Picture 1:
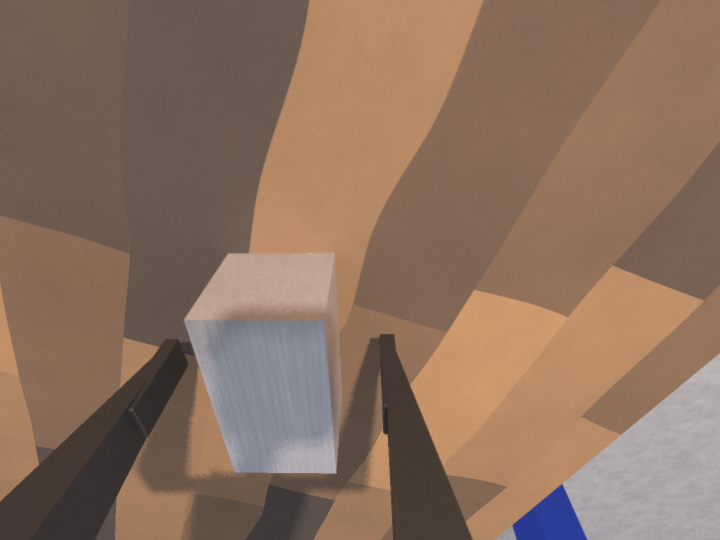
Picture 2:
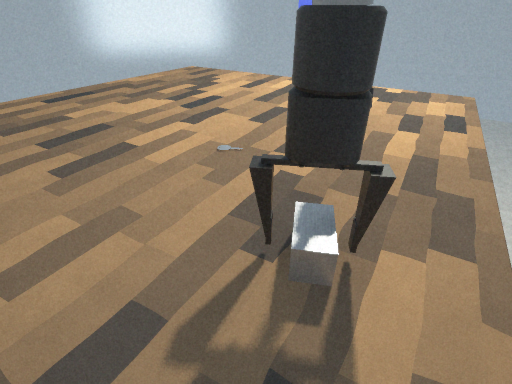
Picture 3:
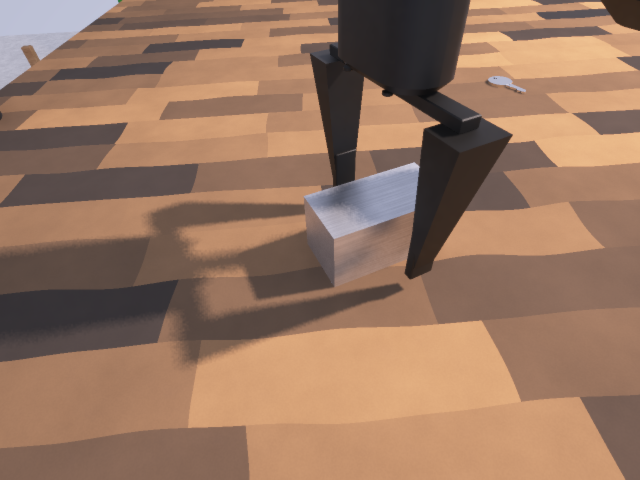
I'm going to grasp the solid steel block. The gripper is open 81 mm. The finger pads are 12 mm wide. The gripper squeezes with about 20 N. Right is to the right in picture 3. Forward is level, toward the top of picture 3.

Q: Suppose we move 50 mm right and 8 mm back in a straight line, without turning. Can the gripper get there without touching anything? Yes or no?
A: No
